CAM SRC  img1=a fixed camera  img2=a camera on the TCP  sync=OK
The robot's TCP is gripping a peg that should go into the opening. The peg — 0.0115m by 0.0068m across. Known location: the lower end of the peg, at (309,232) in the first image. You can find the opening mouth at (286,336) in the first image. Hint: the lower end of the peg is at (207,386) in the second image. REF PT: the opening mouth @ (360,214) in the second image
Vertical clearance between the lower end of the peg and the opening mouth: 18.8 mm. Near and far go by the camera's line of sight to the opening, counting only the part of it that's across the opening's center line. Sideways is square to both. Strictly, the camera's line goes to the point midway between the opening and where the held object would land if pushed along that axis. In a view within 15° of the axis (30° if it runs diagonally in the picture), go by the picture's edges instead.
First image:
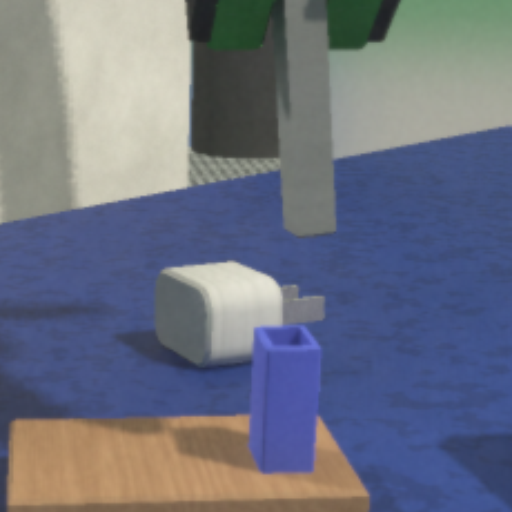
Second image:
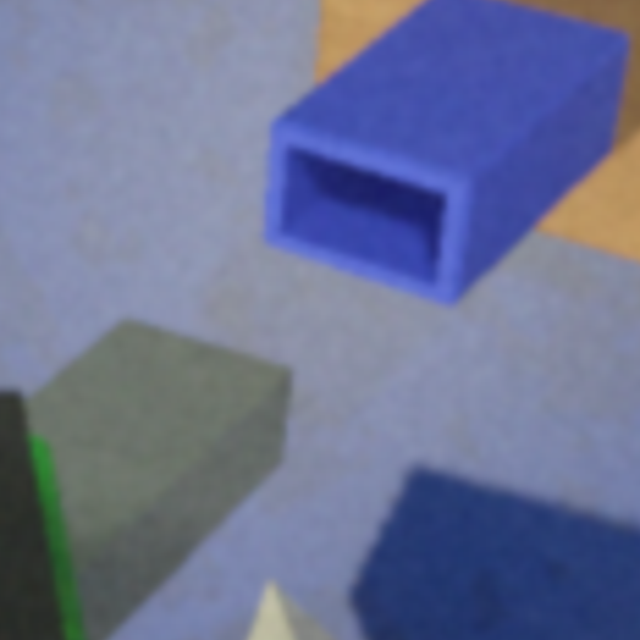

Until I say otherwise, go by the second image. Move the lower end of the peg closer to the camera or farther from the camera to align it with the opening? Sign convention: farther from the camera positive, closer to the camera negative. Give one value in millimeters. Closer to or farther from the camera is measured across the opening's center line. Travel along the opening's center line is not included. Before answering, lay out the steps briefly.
The second image: tip at (207,386), opening at (360,214)
The first image: tip at (309,232), opening at (286,336)
Let g be the gap along the axis, d the offset away from the second image's camera, and s the offset downward in the second image
s ≈ 1.7 mm
In the second image it looks 13.8 mm out along the axis: 0.64 g + 0.77 d - 0.01 s = 13.8
In the first image it looks 18.2 mm out along the axis: 0.96 g - 0.11 d + 0.25 s = 18.2
Solving: g = 18.8 mm, d = 2.3 mm
Answer: -2.3
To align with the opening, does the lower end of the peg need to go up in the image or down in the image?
up
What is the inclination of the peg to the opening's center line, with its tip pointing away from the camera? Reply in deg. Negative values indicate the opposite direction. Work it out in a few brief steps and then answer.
Tip at (207,386)
10 mm back along its center line: (130,456)
If it were straight, that would be at (118,466)
The difference has a component of 13.8 px closer to the camera
At about 11.51 px/mm, that's 13.8 / 11.51 = 1.2 mm
Its tail end leans asin(1.2 / 10) = 7° that way, so its tip points farther from the camera
Answer: 7
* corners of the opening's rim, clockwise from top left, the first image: (262,328), (299,327), (312,345), (273,346)
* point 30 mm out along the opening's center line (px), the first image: (296,167)
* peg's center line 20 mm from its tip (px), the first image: (303,114)
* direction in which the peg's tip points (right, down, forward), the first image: [0.09, 0.94, 0.32]
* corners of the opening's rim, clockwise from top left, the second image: (285,143), (447,193), (436,286), (279,234)
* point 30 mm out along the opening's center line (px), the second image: (109,436)
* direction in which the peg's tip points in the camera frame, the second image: [0.57, -0.45, 0.69]
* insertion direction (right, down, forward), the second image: [0.63, -0.50, 0.59]
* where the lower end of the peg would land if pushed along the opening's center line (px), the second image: (356,252)
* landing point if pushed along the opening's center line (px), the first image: (303,336)
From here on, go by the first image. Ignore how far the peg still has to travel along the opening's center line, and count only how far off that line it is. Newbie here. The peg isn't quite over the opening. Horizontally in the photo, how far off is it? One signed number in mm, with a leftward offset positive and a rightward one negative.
-2.9 mm
